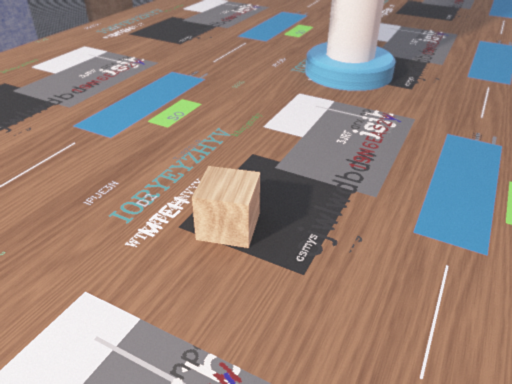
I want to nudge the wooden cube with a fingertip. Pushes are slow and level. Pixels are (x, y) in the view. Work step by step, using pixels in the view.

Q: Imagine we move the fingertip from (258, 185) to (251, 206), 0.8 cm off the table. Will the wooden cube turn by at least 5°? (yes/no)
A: Center of mass: (228, 206)
Looking along the push, its line passes 1.1 cm left of the center of mass.
Pushing on the left turns it clockwise.
Answer: yes
